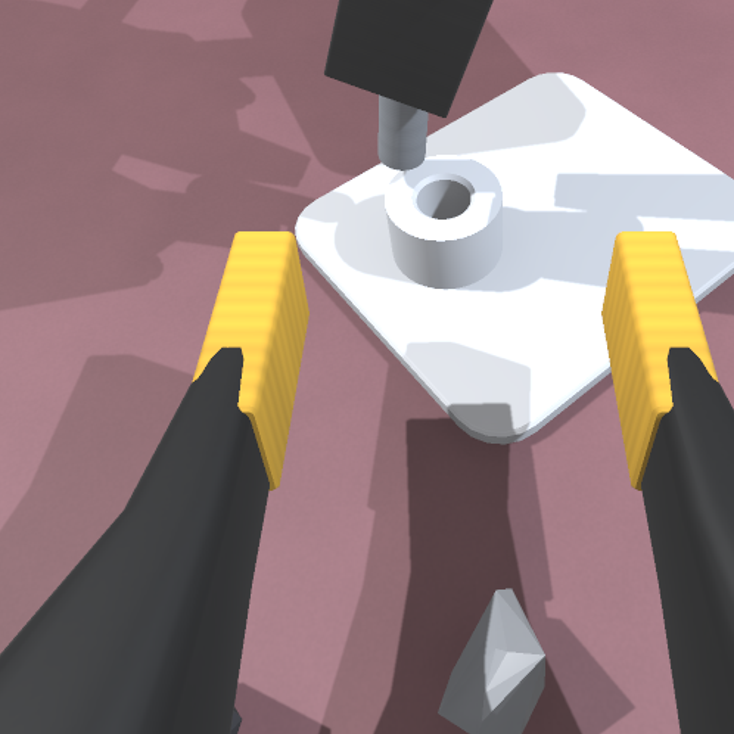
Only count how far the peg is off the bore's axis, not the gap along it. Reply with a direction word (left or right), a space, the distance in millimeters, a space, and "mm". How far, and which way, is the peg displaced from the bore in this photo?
left 7.7 mm
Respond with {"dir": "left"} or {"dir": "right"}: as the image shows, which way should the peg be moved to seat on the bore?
{"dir": "right"}
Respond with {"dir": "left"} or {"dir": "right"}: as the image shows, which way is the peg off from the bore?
{"dir": "left"}
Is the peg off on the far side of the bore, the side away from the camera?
Yes
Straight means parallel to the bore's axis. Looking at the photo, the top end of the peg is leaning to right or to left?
right
